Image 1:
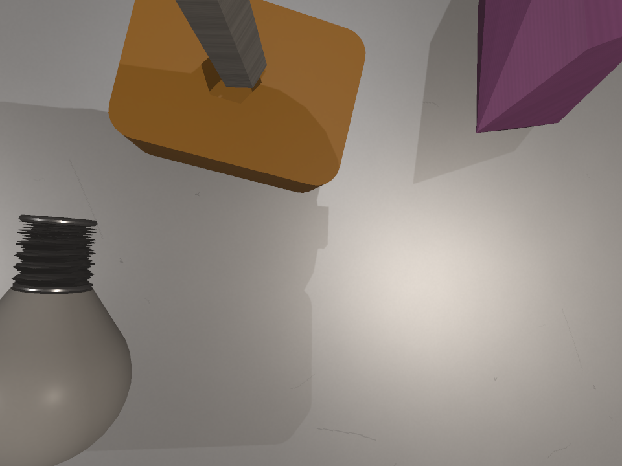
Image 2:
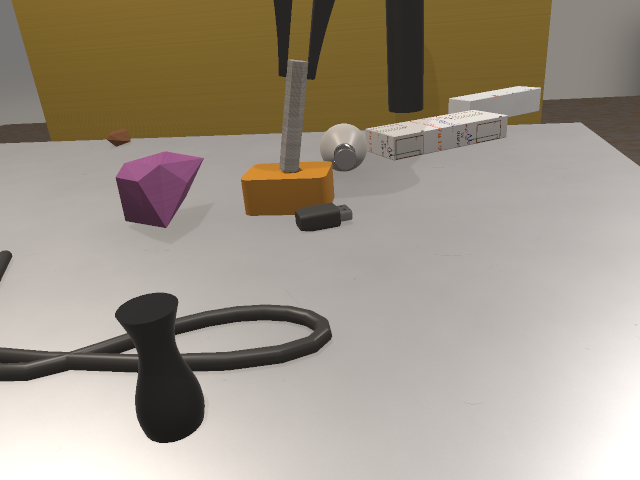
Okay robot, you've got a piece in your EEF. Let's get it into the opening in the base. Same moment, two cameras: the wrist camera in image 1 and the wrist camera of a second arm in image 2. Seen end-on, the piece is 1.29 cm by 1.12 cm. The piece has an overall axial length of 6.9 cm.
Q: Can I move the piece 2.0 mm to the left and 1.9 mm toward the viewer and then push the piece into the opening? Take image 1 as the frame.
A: Not yet. Tilt the piece's tail end 10 deg to the right, pivoting on its lower end. Turn it 12 deg clockwise, as seen from its tail end. Then make that move, and slide it straight in.
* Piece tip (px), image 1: [240, 64]
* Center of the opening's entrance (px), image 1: [231, 73]
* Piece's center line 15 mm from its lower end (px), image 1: [227, 35]
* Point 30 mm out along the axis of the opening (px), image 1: [230, 12]
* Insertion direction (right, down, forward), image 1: [-0.18, -0.02, 0.98]
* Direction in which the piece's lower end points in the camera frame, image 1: [0.00, 0.00, 1.00]
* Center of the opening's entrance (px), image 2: [292, 170]
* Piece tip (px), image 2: [288, 169]
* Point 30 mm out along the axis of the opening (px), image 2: [287, 125]
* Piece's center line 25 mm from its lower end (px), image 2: [292, 132]
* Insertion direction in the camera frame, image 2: [0.08, 0.92, 0.39]
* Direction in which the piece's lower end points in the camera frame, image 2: [-0.11, 0.91, 0.39]
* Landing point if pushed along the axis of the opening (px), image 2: [289, 171]
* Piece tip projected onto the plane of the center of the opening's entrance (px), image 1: [240, 66]
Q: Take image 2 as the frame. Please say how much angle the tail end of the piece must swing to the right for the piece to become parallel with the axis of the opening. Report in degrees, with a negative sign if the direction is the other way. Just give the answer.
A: -10
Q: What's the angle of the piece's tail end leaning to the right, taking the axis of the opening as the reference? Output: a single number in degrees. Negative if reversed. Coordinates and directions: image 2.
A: 10
